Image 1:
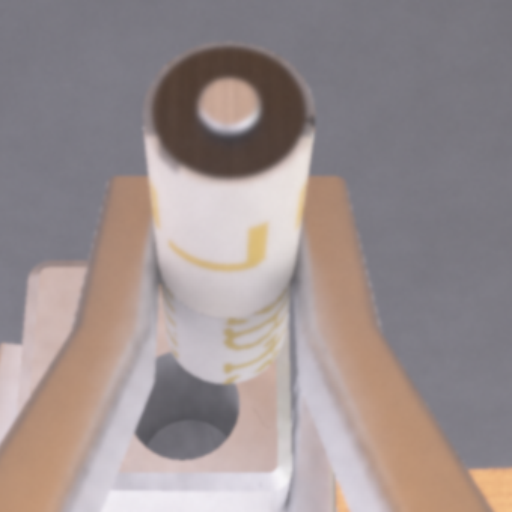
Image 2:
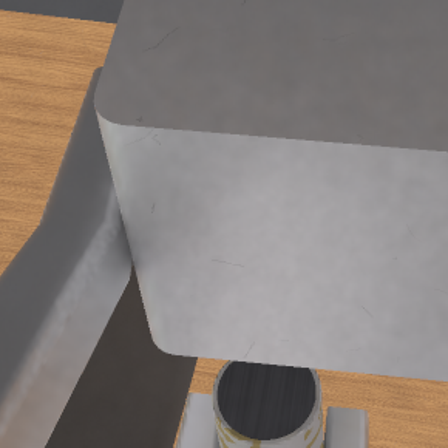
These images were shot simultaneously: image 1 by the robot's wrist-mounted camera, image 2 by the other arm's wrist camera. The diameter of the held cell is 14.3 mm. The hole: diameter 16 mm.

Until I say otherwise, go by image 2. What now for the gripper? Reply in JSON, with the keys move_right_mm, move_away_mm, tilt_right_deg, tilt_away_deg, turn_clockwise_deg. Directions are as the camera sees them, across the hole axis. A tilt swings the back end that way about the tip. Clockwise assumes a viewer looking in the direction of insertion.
{"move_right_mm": 5.6, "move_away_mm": -1.7, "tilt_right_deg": 0, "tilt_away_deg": 0, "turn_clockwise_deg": 0}
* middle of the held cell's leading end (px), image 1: (225, 327)
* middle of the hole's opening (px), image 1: (183, 404)
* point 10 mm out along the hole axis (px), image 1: (181, 381)
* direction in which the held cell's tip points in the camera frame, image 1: [-0.01, 0.48, 0.88]
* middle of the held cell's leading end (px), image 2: (266, 392)
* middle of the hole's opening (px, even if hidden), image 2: (304, 279)
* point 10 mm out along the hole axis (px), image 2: (306, 324)
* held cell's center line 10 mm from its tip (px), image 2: (270, 426)
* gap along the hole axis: 29.1 mm
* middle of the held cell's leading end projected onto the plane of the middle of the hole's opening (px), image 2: (252, 271)
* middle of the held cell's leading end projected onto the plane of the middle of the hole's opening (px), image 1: (225, 401)

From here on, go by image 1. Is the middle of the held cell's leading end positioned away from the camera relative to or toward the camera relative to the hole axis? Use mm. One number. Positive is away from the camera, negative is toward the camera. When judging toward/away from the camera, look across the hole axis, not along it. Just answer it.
0.1
